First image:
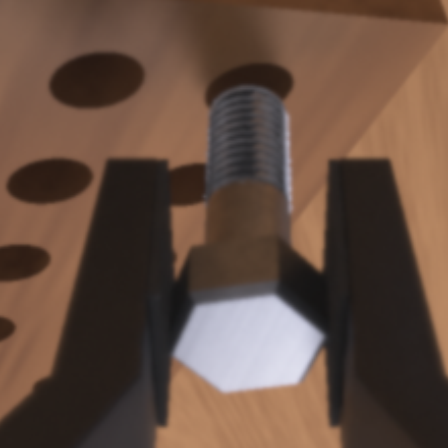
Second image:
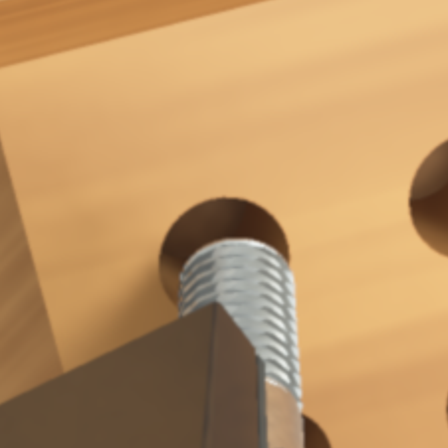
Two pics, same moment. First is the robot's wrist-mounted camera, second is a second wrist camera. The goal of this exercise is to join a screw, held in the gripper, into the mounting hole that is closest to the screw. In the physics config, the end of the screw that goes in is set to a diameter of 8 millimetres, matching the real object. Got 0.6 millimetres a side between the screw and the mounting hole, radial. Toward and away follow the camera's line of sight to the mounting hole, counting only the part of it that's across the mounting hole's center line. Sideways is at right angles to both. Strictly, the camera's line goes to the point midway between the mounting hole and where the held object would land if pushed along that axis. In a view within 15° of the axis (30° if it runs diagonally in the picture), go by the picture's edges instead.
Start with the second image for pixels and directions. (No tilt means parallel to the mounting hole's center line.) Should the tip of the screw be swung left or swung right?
It should be swung left.
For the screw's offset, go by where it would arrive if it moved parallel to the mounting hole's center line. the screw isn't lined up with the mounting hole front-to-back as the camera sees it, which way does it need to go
forward, toward the camera
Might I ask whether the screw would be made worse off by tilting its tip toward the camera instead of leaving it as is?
Yes
